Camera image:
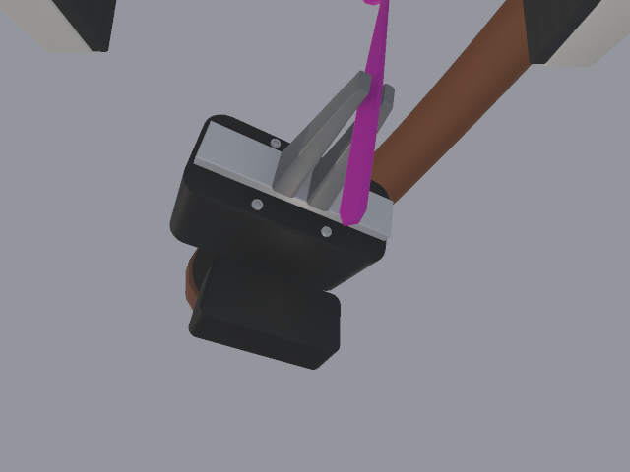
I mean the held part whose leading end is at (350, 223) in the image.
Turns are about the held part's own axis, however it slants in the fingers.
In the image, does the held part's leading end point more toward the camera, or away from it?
Toward

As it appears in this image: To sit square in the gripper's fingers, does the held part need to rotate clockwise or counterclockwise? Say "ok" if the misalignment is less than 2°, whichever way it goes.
Counterclockwise

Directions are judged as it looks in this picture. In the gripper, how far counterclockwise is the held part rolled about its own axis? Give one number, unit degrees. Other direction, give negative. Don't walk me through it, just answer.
-29

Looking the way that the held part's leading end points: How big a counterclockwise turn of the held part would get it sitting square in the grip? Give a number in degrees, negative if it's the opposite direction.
-29

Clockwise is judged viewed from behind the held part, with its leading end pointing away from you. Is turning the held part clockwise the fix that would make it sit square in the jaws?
Yes
